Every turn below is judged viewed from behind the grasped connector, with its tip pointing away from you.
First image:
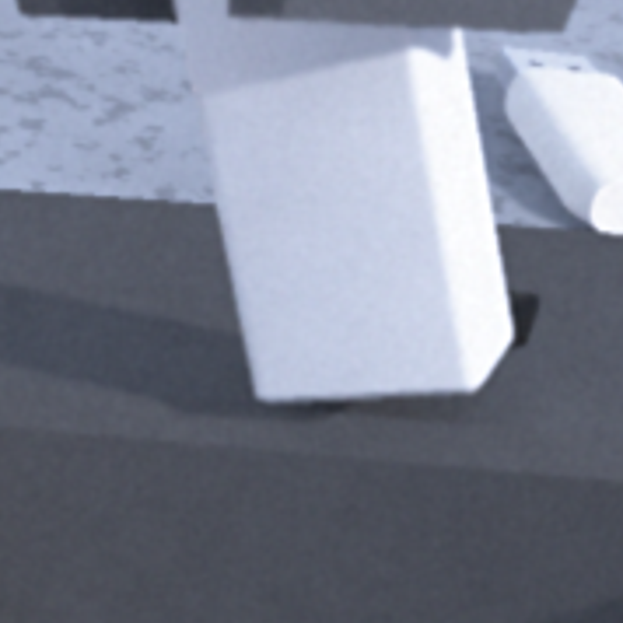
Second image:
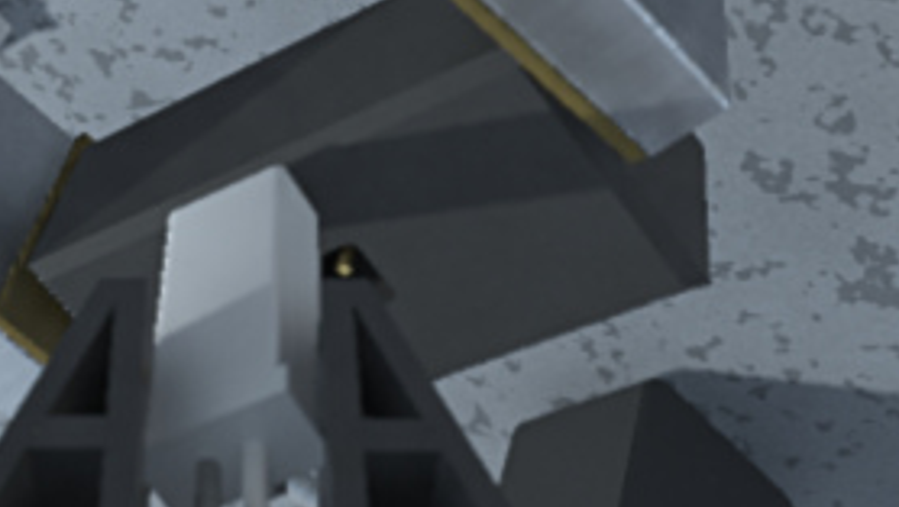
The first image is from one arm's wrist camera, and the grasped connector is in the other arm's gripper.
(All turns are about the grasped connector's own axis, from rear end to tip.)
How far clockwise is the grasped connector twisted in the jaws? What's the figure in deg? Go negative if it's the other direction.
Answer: -30
